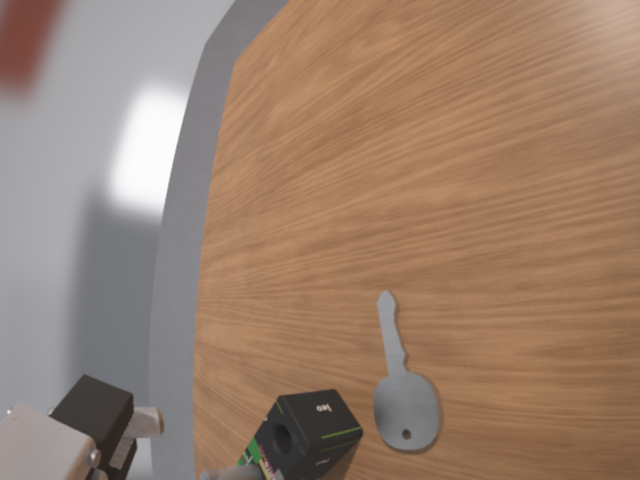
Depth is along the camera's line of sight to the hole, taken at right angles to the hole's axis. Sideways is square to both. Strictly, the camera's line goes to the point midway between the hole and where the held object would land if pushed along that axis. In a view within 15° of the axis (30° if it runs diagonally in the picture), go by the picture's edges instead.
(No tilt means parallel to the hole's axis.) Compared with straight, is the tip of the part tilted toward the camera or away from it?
The tip is tilted 5° toward the camera.
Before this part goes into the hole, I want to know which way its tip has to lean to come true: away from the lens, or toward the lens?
Away from the lens
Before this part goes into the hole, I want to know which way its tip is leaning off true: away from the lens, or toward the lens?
Toward the lens
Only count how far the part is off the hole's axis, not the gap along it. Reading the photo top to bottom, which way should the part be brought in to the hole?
Toward the bottom
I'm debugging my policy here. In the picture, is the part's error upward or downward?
Upward
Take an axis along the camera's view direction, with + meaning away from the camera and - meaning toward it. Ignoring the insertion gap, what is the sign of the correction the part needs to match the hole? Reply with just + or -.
-
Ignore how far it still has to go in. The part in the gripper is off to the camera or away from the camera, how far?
Away from the camera, 6.6 mm.
